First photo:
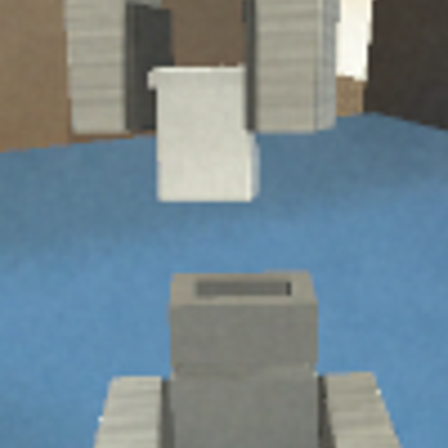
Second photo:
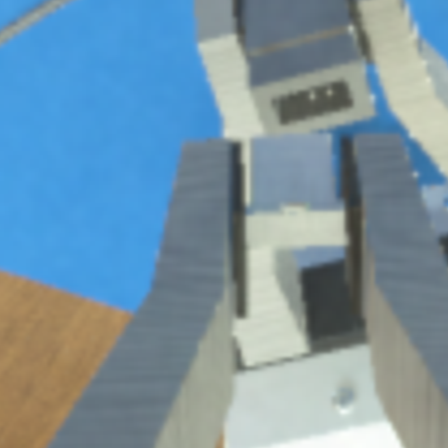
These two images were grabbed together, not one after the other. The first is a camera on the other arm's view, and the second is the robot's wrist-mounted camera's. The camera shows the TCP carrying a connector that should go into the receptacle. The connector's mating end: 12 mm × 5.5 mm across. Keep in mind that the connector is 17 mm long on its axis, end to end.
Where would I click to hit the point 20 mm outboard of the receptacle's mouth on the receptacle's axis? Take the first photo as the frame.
[238, 133]
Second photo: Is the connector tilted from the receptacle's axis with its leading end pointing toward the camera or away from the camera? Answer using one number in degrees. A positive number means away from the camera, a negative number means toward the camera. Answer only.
+4
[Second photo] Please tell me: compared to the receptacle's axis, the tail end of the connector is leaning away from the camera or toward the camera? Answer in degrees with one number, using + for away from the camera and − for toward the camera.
-4
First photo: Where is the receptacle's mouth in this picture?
[241, 287]
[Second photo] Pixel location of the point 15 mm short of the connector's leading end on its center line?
[294, 221]
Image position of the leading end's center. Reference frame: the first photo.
[209, 197]
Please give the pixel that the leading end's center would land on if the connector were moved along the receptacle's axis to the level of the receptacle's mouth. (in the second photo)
[285, 97]
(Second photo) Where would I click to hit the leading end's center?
[290, 147]
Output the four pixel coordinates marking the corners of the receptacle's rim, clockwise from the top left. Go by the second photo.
[270, 98], [346, 78], [355, 107], [280, 126]
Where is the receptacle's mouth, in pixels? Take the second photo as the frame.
[312, 102]
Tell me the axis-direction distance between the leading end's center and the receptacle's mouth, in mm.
11.1 mm
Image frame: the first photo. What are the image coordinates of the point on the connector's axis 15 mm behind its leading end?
[204, 81]
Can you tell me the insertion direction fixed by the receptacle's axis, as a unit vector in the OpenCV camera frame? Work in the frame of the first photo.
[0.02, 0.99, 0.10]
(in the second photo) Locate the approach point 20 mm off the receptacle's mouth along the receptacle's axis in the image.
[326, 197]
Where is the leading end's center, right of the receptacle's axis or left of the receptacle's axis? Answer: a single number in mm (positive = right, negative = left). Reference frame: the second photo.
-4.2
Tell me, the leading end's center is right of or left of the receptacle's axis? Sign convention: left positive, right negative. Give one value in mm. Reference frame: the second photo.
+4.2
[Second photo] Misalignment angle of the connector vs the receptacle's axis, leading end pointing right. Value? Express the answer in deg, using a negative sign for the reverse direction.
+2
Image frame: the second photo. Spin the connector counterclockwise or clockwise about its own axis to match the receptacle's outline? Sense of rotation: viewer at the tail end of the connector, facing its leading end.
counterclockwise
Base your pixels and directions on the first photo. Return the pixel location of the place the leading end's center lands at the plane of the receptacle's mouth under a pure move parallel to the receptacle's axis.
[211, 282]
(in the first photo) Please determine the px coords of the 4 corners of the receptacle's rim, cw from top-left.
[193, 280], [289, 278], [292, 295], [192, 297]
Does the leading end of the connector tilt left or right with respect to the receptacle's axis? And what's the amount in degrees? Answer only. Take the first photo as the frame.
right, 1 deg
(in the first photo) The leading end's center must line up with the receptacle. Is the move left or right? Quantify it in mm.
right, 3.9 mm
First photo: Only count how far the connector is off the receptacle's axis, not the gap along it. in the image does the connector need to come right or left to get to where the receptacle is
right
